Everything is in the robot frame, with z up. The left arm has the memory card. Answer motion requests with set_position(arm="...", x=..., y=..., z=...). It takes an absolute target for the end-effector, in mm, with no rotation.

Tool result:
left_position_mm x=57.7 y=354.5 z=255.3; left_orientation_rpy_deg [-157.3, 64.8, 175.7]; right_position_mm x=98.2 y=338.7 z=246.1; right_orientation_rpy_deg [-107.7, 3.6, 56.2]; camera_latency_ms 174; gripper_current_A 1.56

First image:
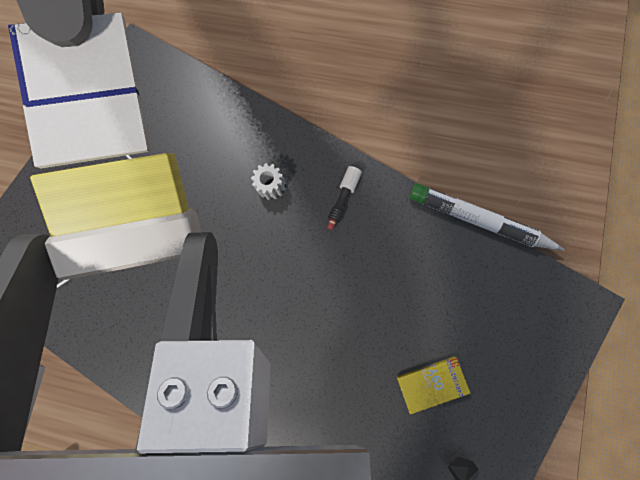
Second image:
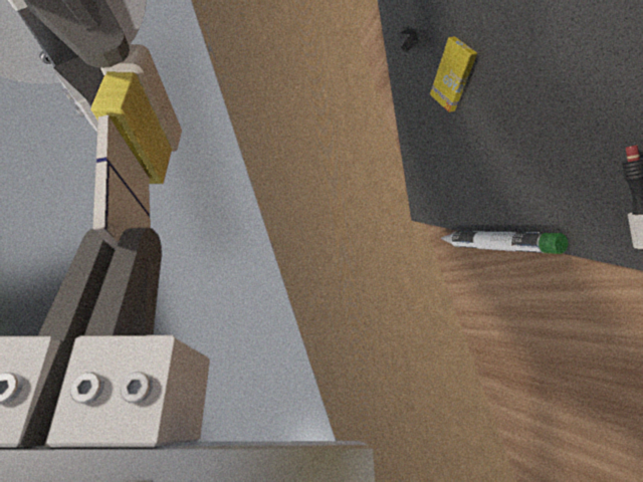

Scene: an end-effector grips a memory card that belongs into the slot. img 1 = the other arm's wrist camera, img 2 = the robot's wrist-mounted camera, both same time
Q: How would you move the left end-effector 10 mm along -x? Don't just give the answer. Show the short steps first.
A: Now at x=57.7 y=354.5 z=255.3
Move by x=-10.0 y=0.0 z=0.0
x: 57.7 - 10.0 = 47.7
y: 354.5 + 0.0 = 354.5
z: 255.3 + 0.0 = 255.3
So: set_position(arm="left", x=47.7, y=354.5, z=255.3)
